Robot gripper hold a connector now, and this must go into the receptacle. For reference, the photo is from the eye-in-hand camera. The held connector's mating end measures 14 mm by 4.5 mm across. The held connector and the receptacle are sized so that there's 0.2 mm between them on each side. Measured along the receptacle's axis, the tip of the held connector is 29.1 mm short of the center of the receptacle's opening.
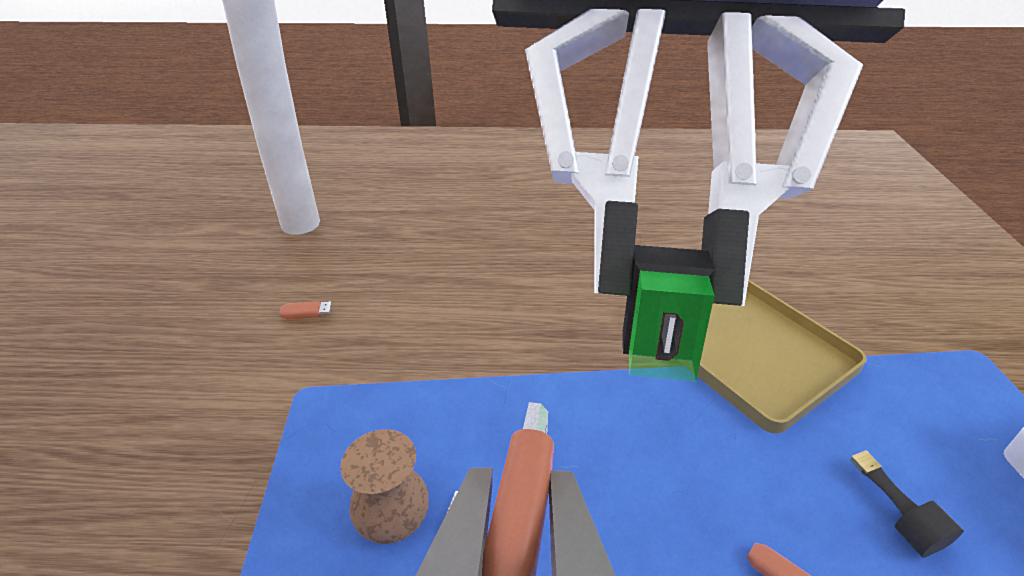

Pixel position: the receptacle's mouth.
(669, 337)
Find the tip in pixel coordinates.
(538, 425)
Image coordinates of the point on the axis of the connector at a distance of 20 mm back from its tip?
(523, 495)
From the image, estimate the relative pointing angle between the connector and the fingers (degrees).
18
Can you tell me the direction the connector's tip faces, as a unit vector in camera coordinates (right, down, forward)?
[0.16, -0.49, 0.86]
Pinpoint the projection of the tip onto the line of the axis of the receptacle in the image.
(681, 413)
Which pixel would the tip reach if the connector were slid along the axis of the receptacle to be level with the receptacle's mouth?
(549, 350)
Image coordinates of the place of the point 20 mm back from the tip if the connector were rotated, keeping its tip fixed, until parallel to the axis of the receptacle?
(527, 495)
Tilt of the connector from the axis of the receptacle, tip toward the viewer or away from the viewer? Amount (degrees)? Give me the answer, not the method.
1° toward
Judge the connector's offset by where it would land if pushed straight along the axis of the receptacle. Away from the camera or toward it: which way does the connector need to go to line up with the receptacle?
toward
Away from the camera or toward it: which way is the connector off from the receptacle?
away
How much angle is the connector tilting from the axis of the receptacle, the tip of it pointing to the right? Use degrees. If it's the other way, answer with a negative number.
+2
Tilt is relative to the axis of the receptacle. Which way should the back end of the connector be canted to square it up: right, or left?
It should be canted right.
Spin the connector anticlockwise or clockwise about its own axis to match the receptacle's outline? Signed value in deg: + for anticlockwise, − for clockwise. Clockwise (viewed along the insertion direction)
0
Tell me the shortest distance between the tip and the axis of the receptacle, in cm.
3.2
